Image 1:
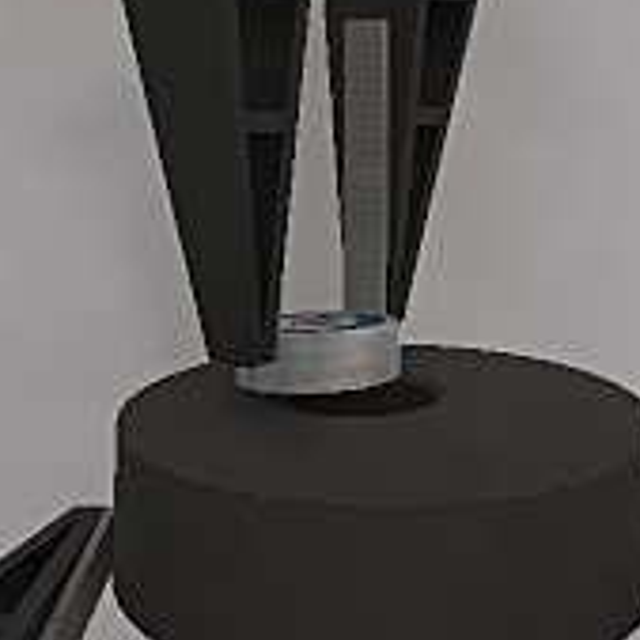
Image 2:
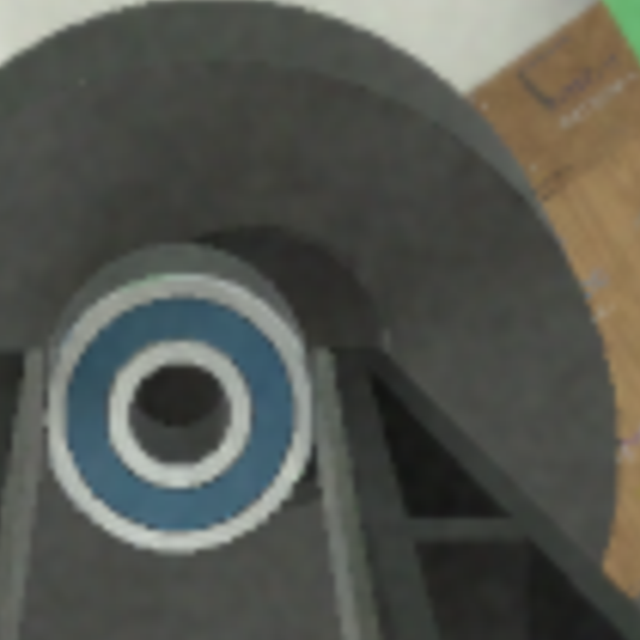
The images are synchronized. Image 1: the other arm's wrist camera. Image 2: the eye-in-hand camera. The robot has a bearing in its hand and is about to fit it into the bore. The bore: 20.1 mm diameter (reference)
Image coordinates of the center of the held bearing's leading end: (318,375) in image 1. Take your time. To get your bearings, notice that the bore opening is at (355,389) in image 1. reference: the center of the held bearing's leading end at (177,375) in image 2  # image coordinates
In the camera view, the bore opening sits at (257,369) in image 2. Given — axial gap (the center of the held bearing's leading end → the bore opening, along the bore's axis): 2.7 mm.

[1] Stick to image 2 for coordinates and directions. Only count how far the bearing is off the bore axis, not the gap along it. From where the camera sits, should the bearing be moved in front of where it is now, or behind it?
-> behind

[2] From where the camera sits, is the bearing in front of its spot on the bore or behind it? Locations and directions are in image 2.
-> in front

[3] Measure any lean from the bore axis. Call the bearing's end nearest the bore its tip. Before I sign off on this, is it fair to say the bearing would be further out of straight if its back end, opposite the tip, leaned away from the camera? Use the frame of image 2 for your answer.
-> No

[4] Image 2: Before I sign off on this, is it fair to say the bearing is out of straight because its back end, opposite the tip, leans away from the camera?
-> No
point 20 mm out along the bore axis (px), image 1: (357,221)
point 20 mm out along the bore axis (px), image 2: (272,528)

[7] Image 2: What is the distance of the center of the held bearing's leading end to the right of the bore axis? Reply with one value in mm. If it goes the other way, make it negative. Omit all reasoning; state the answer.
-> -6.0

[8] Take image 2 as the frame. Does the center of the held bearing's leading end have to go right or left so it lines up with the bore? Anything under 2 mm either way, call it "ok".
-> right
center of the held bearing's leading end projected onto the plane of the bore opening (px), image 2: (177,357)
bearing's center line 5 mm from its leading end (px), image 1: (317,331)
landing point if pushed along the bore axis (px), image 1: (318,399)
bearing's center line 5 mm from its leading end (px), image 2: (179,407)
